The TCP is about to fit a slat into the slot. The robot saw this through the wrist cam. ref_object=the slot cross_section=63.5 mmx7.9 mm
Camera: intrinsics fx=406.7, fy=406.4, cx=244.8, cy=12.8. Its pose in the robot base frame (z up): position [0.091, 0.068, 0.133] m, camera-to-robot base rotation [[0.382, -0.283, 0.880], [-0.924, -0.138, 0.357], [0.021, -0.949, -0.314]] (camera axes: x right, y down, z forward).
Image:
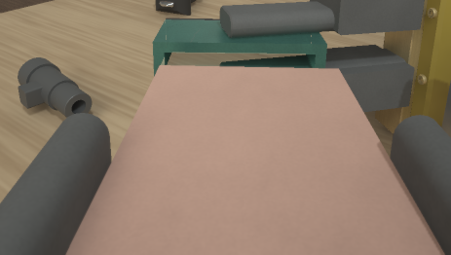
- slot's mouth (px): x=240, y=62
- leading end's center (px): x=249, y=74
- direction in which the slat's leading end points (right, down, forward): [-0.01, -0.27, 0.96]
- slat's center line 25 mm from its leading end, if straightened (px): x=252, y=110
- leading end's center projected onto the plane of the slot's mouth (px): x=246, y=43
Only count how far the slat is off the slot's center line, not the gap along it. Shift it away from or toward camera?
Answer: Away
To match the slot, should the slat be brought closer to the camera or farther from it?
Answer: Farther
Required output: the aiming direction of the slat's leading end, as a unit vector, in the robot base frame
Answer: [0.92, 0.39, -0.05]
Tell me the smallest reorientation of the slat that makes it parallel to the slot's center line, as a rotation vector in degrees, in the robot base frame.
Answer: [0, 0, 1]
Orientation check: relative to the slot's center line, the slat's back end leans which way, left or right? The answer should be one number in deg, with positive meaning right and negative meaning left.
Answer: -1
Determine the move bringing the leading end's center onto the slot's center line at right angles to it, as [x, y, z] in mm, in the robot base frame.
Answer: [-1.4, 2.1, -8.2]
